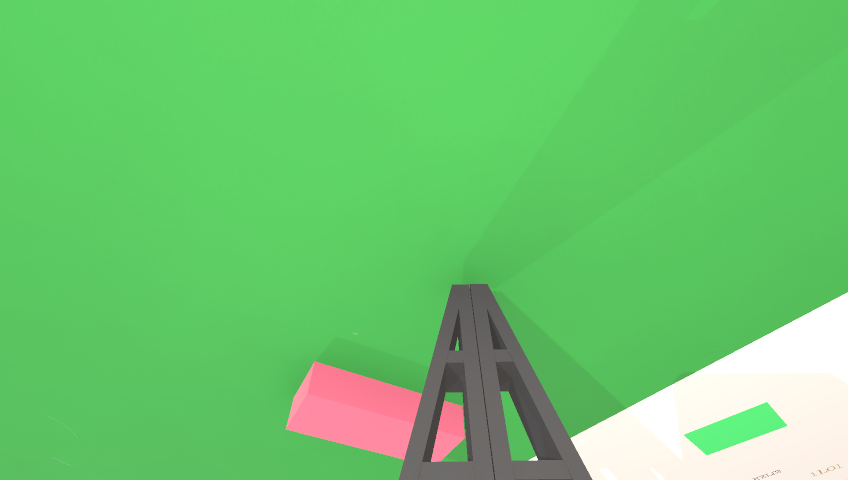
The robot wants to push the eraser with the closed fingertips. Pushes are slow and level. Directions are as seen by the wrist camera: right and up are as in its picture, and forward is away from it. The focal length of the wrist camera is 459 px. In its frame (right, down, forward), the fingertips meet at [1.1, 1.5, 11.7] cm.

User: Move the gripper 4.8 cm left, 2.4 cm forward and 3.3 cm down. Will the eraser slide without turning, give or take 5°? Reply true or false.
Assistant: false
